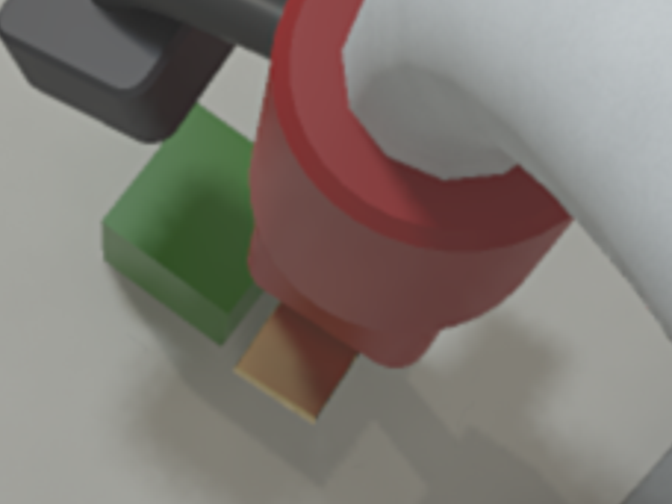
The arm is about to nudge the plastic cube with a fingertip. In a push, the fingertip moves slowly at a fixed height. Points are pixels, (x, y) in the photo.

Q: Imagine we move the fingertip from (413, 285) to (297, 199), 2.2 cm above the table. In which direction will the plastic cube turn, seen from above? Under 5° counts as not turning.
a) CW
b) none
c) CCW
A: c

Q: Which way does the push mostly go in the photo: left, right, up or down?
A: left
